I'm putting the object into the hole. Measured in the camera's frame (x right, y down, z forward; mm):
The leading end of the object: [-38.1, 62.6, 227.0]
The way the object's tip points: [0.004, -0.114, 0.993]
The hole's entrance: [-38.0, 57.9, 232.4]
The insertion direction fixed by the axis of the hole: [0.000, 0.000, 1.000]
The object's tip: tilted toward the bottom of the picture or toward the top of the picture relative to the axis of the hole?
Up
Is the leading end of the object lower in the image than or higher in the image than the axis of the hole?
Lower
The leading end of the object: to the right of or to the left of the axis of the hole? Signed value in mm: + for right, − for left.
-0.1
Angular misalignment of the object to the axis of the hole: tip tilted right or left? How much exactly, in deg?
0°
